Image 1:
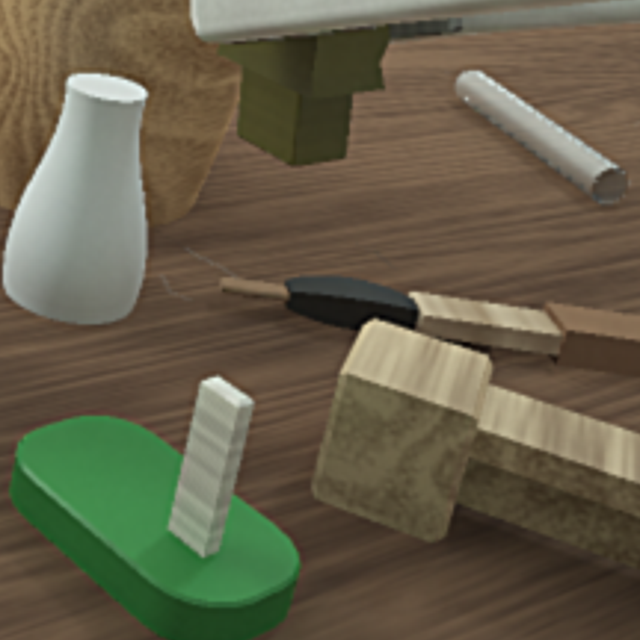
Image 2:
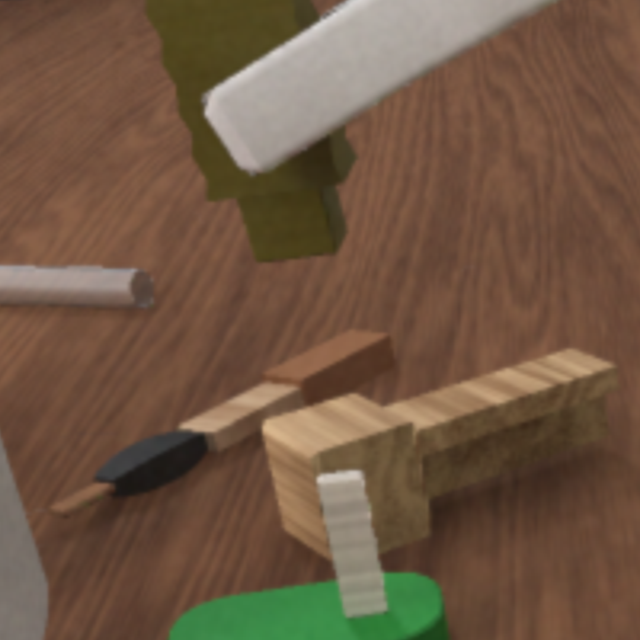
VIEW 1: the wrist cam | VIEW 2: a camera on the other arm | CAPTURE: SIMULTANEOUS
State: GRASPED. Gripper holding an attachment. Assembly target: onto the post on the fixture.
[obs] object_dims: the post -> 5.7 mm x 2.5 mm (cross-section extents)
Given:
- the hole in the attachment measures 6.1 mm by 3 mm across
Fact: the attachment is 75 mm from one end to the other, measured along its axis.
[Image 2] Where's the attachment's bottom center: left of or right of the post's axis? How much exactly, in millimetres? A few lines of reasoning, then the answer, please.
Bottom at [303, 248], post at [339, 474]
Gap along the axis ≈ 28.7 mm
Pushed straight on, it lands at [347, 474]
Its miss has a component of 8.1 px right
Scale that way ≈ 7.99 px/mm
Offset = 8.1 / 7.99 = 1.0 mm
Answer: 1.0 mm right

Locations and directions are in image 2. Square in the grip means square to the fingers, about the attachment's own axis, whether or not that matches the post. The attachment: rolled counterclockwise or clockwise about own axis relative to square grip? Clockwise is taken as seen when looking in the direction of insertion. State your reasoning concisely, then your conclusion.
Across its bottom, its midline runs from [262, 253] to [344, 242]
Square in the fingers, that would run from [261, 256] to [344, 239]
So it's rolled about 13° clockwise
Answer: clockwise

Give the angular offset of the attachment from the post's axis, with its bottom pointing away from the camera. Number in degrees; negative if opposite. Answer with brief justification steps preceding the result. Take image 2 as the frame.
If it were straight, the attachment would be seen about 76° from end-on
It's seen about 71° from end-on
Its rear end leans 76 - 71 = 5° towards the camera, so its bottom points away from the camera
Answer: 5

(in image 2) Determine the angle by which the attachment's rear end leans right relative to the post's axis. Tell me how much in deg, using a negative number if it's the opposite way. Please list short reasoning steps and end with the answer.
Bottom at [303, 248]
20 mm back along its center line: [252, 73]
If it were straight, that would be at [267, 67]
The difference has a component of 15.8 px left
At about 9.22 px/mm, that's 15.8 / 9.22 = 1.7 mm
Its rear end leans asin(1.7 / 20) = 5° that way, so its bottom points right
Answer: -5

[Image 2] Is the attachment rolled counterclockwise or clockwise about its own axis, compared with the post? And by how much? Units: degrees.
12° clockwise

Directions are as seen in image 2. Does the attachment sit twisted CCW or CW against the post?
It sits twisted 12° CW.
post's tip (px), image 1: [228, 388]
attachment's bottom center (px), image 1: [290, 147]
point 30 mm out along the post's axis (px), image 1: [288, 131]
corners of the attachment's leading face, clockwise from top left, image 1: [234, 136], [288, 128], [348, 159], [292, 169]
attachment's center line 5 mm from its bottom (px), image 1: [294, 101]
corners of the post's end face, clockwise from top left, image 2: [321, 474], [357, 469], [357, 474], [321, 479]
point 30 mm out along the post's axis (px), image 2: [291, 236]
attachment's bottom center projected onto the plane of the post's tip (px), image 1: [232, 393]
